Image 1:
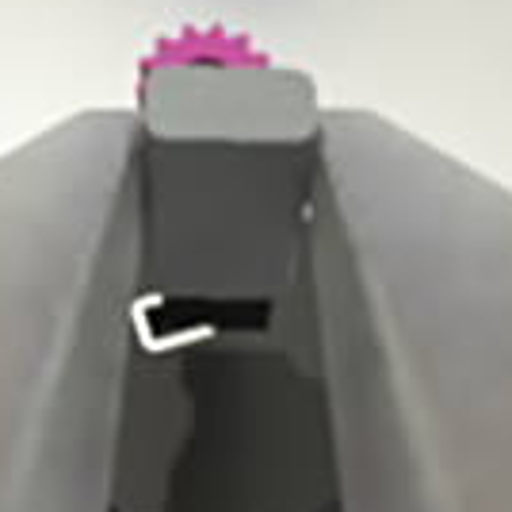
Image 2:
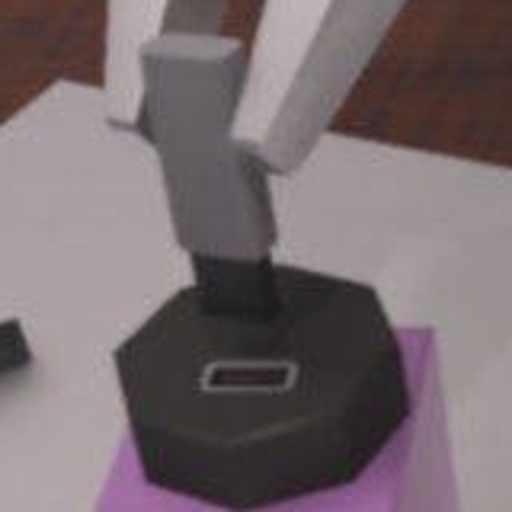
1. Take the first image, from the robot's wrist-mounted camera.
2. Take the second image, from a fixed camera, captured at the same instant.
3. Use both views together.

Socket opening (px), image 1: [196, 311]
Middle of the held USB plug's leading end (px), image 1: [214, 312]
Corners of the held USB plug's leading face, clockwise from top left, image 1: [161, 292], [268, 294], [268, 331], [160, 329]
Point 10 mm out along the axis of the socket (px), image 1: [194, 269]
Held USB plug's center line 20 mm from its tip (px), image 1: [220, 232]
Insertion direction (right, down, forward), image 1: [0.00, 0.60, 0.80]
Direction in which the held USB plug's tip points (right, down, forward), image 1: [-0.04, 0.53, 0.85]
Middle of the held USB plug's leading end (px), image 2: [241, 313]
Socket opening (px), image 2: [249, 376]
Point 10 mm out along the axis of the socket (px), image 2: [237, 324]
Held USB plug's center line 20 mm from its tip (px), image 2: [219, 197]
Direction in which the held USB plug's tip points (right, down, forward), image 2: [0.11, 0.85, 0.52]
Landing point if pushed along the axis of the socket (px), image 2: [250, 356]
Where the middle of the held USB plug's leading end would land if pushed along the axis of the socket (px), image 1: [215, 345]

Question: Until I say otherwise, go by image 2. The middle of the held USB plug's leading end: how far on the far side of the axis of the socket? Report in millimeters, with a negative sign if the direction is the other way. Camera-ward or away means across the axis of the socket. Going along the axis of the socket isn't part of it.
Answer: 5.0

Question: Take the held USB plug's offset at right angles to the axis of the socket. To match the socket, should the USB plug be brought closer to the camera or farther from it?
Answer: Closer

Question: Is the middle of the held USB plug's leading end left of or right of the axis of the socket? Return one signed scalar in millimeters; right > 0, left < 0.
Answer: 0.9

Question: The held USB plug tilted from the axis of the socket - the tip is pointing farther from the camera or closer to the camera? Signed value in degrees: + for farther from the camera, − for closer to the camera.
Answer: -5

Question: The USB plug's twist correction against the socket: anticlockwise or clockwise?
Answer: The twist correction is anticlockwise.
